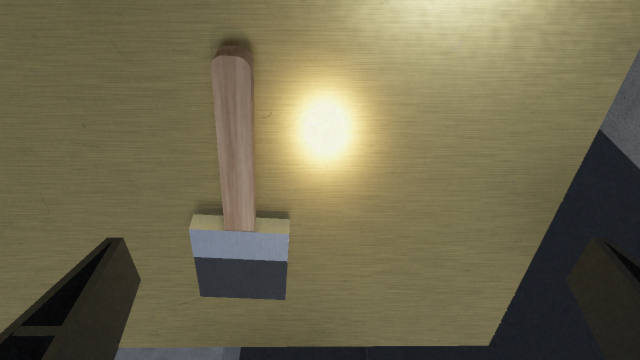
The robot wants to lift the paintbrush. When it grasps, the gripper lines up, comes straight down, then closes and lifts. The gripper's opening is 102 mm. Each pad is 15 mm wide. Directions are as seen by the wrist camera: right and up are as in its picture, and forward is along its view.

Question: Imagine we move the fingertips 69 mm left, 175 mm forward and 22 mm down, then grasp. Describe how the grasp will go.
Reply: It's held firmly, and lifts cleanly.

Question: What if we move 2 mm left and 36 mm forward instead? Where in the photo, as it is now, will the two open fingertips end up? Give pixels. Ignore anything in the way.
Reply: (179, 237) and (501, 237)

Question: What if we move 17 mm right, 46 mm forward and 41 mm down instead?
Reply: (244, 355) and (543, 354)

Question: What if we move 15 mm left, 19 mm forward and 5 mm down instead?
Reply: (110, 265) and (481, 264)

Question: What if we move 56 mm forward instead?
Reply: (202, 229) and (482, 229)

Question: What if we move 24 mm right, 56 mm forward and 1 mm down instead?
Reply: (269, 232) and (548, 232)

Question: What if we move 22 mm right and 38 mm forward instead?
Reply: (257, 236) and (575, 236)
